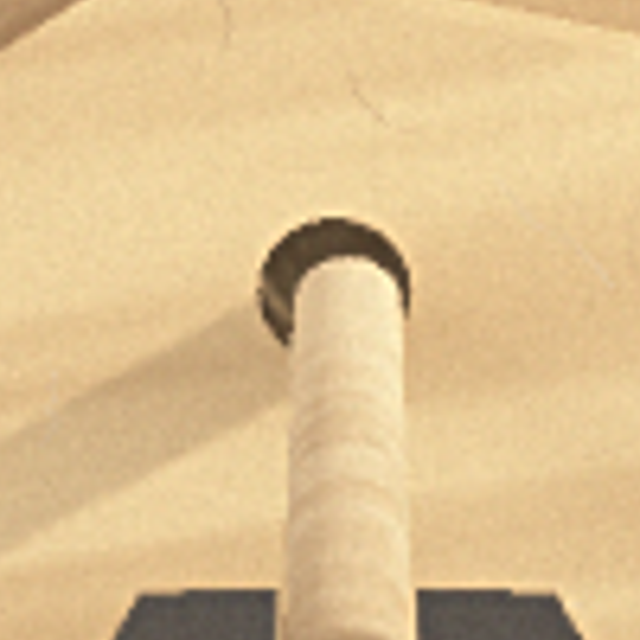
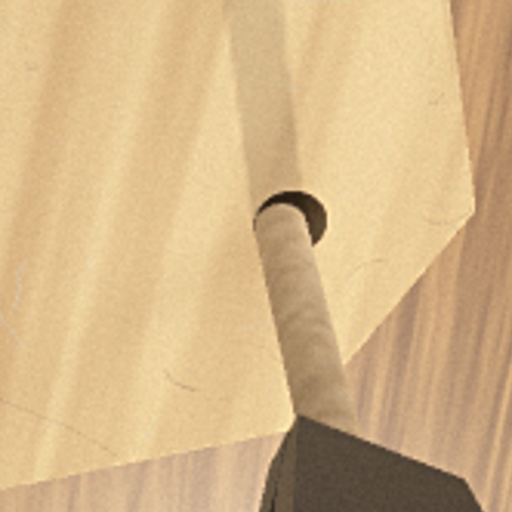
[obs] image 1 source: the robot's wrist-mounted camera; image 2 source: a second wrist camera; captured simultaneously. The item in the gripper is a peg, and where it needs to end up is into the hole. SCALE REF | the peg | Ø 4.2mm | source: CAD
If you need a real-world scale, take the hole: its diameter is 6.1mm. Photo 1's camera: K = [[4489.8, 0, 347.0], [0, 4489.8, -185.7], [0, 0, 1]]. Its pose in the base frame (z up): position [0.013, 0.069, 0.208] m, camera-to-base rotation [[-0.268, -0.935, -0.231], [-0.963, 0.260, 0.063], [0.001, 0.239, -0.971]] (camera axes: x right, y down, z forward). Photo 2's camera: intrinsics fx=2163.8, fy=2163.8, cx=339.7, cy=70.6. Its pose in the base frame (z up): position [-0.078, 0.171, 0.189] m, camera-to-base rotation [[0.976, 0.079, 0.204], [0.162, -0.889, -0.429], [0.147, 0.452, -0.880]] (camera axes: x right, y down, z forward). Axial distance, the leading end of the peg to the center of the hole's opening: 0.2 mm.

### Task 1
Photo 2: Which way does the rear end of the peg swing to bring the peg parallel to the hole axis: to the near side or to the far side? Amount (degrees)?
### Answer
0°
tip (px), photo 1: (347, 308)
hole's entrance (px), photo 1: (334, 290)
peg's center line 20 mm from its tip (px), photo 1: (347, 506)
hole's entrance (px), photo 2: (290, 223)
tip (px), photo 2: (280, 226)
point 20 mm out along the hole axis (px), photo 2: (325, 365)
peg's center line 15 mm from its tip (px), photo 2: (305, 331)
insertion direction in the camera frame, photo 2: [-0.15, -0.45, 0.88]
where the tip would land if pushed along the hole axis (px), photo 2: (279, 226)
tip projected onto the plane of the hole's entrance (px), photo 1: (347, 307)
